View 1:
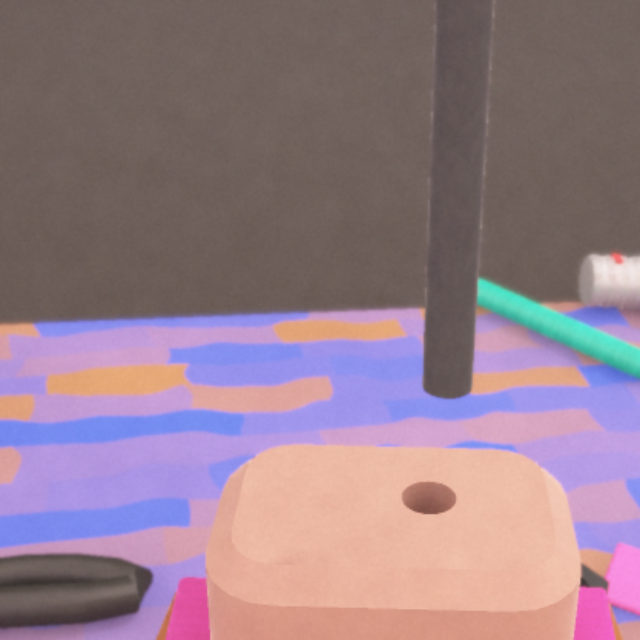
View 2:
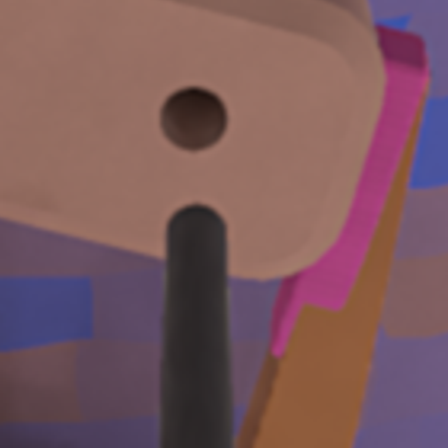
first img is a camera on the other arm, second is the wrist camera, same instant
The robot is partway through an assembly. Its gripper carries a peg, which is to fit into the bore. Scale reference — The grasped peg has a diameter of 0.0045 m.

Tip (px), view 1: (447, 386)
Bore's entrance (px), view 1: (429, 497)
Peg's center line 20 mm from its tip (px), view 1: (457, 174)
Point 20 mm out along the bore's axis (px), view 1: (436, 315)
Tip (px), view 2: (196, 232)
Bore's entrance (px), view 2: (193, 119)
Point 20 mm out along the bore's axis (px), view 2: (193, 219)
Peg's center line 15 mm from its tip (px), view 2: (196, 323)
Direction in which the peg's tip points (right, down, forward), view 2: [0.01, -0.27, 0.96]
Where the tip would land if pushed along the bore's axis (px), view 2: (196, 159)
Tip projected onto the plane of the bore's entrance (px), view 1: (441, 517)

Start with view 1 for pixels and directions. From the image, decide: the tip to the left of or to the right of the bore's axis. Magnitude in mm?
Right, 1 mm

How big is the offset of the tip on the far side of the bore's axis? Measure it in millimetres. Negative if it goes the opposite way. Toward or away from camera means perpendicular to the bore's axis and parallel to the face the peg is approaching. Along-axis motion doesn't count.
-3

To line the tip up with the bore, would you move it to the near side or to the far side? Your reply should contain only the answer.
Far side

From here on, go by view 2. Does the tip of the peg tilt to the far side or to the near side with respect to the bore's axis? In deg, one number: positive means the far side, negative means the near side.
0

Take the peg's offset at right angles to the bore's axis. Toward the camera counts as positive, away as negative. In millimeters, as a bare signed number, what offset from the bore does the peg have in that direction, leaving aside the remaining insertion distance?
-3
